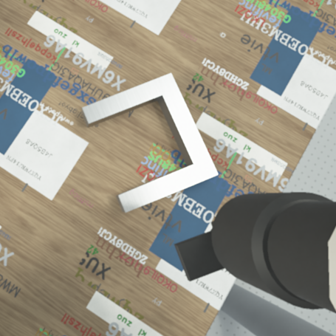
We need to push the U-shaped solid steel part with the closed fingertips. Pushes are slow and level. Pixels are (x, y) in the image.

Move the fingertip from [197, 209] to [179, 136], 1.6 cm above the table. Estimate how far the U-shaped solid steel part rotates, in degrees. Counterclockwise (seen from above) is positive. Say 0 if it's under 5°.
14
